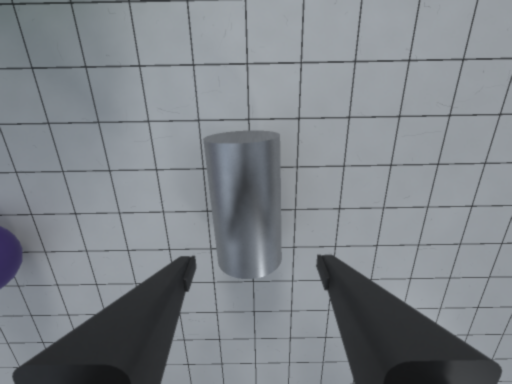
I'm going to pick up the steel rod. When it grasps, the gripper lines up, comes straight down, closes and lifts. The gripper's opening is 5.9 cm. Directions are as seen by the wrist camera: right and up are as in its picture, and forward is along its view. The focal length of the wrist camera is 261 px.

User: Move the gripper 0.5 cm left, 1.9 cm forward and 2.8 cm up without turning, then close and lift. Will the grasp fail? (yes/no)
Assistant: no
